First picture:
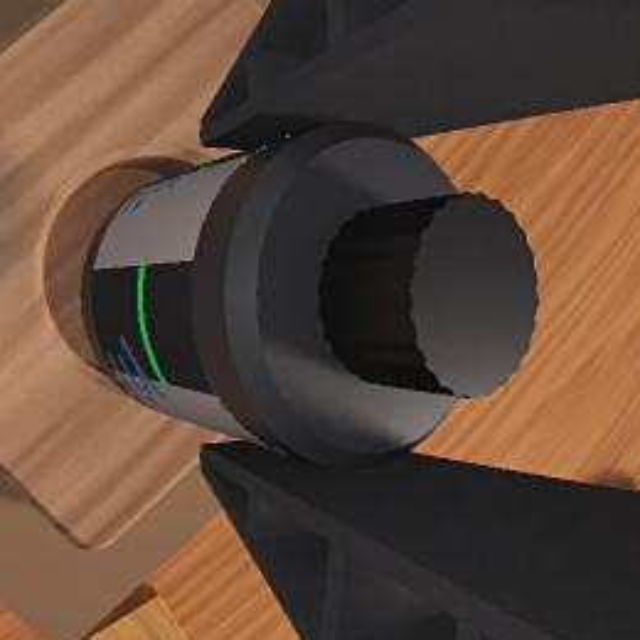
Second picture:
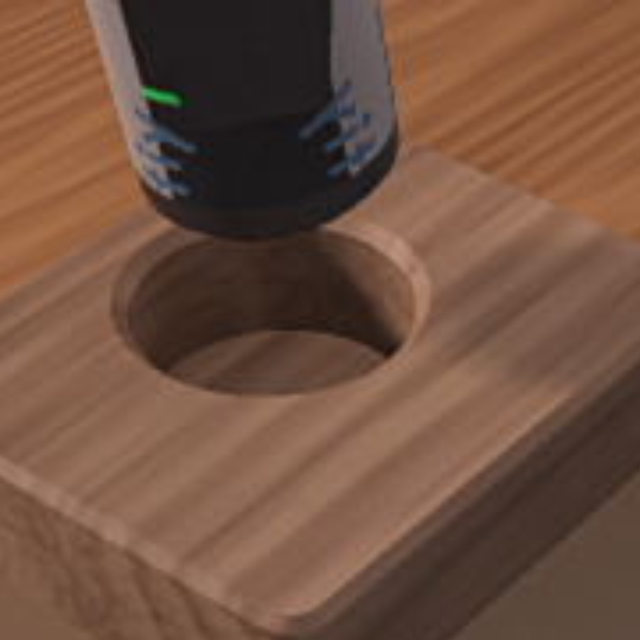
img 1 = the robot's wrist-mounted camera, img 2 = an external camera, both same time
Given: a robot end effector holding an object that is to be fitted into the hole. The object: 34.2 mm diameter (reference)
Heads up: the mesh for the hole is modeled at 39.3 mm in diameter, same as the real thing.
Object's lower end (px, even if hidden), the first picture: (188, 295)
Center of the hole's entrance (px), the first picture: (161, 271)
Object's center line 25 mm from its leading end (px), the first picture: (288, 295)
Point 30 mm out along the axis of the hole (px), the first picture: (233, 276)
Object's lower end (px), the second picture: (271, 165)
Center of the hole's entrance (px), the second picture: (271, 295)
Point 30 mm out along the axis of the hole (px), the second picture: (253, 93)
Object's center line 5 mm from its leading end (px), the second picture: (264, 133)
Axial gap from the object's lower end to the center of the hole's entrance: 17.8 mm
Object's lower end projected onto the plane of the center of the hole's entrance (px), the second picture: (281, 281)
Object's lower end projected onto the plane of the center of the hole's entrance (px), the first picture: (151, 290)

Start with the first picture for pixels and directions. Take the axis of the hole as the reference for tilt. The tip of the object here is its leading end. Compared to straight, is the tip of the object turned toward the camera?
Yes

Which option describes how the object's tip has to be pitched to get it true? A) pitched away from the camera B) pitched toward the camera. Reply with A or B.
A

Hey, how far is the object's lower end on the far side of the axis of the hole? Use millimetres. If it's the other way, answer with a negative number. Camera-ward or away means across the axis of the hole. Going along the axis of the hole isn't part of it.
-1.3

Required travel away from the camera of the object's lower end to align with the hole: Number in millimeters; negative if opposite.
1.3

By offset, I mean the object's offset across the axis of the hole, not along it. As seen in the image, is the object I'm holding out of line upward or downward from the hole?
downward

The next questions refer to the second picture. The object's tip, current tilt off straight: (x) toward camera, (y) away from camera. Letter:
y
